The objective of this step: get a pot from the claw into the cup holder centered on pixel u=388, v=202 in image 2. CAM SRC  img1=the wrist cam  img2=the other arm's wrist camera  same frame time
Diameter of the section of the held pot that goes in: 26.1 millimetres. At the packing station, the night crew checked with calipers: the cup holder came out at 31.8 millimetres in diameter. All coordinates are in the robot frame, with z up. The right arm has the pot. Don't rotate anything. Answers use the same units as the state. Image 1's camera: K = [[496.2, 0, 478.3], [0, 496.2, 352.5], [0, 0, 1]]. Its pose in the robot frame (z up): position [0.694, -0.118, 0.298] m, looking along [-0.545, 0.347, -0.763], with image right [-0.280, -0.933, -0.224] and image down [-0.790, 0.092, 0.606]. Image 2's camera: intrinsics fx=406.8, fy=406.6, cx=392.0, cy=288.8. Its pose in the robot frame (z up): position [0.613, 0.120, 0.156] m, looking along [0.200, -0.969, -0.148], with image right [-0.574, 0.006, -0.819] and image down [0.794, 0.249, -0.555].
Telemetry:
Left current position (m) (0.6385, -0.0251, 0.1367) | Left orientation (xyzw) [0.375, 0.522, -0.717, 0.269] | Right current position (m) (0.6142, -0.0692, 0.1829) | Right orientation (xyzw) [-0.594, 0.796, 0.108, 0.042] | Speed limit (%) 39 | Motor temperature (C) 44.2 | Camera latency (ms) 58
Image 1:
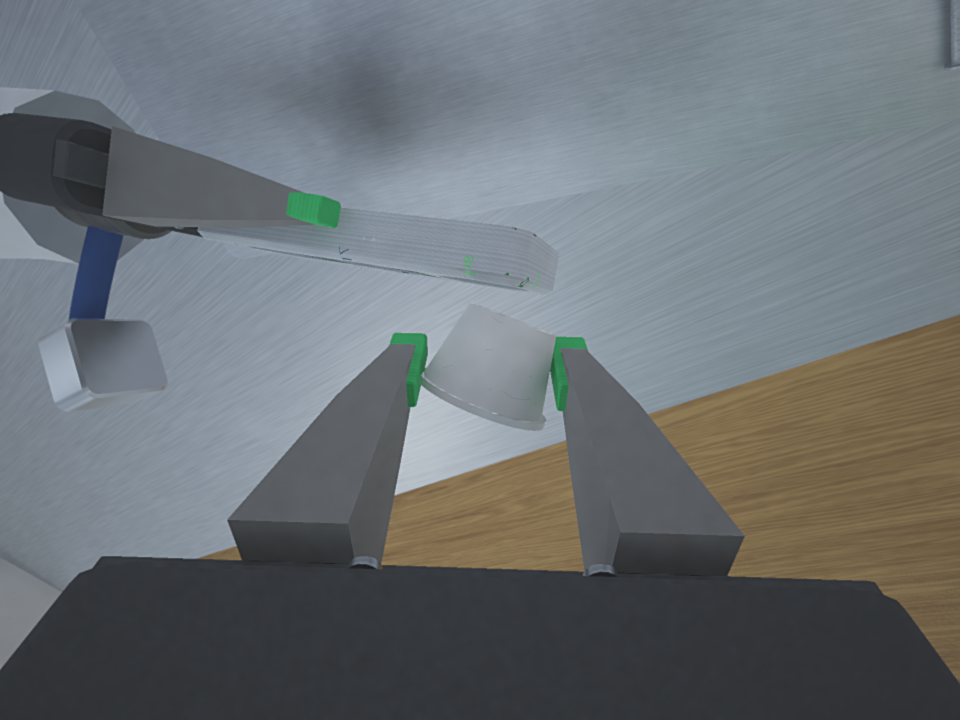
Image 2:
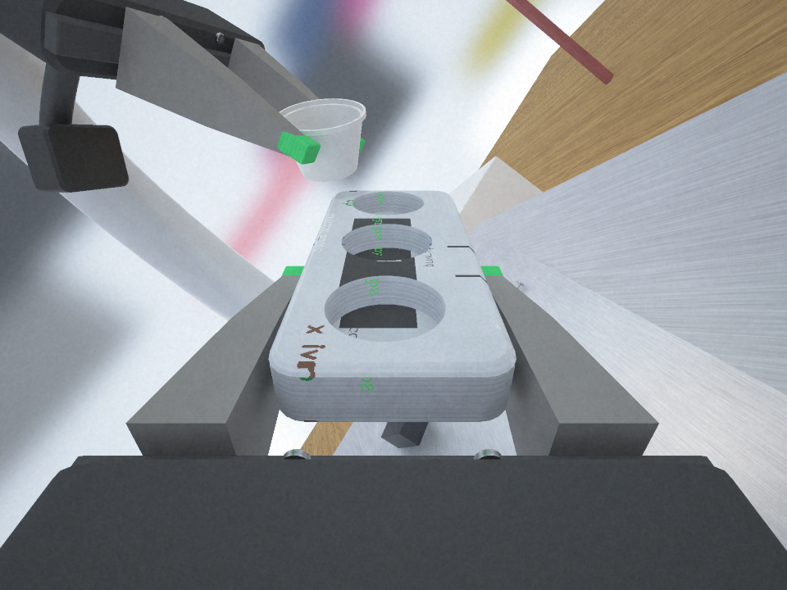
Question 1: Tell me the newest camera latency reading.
58 ms
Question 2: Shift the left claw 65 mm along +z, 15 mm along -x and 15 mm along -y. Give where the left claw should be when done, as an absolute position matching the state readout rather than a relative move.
(0.6235, -0.0401, 0.2017)
